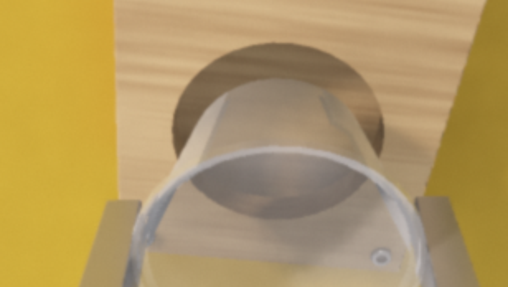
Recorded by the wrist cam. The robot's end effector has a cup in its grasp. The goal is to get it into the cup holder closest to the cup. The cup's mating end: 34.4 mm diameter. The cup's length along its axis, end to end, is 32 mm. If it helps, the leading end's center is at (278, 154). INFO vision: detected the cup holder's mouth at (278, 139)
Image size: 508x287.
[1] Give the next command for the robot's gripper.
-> It's lined up and straight, so slide it straight in.
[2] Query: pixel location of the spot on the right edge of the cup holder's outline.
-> (383, 138)
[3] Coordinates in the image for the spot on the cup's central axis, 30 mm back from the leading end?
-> (279, 258)
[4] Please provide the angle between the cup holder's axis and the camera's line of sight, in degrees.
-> 35 degrees
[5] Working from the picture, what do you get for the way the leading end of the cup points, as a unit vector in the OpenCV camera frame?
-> [-0.03, -0.68, 0.73]
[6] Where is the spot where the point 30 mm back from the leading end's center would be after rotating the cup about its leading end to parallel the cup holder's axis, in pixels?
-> (279, 258)
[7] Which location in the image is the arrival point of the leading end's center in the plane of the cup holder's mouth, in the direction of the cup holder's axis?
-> (278, 148)
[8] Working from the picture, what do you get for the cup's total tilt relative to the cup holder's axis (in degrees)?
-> 0 degrees
